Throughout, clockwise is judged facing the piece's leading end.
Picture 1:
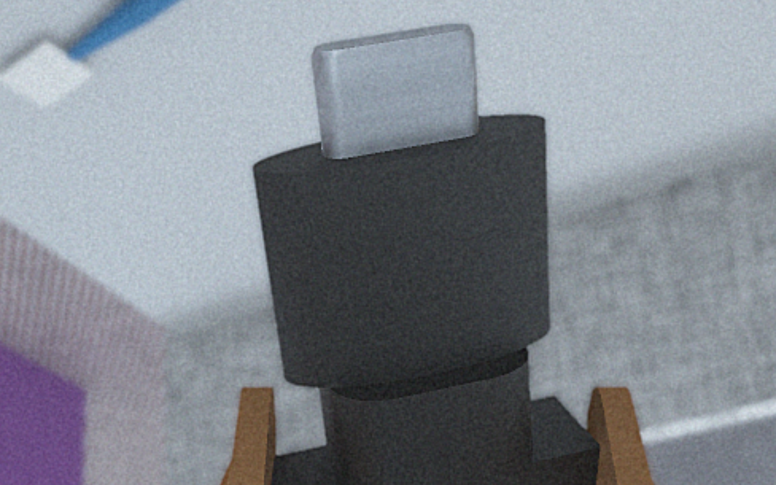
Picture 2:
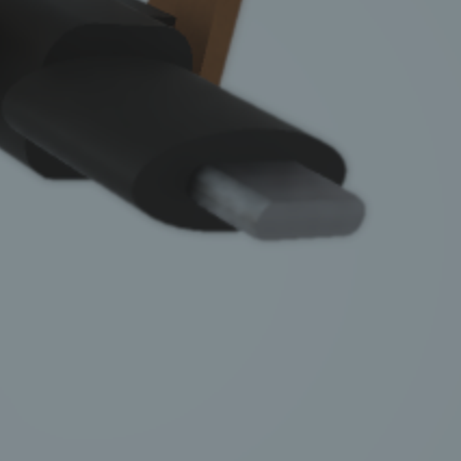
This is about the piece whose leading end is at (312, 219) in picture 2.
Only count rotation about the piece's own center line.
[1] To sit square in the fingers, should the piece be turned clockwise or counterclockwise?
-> clockwise
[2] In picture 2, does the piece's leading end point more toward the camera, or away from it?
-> toward
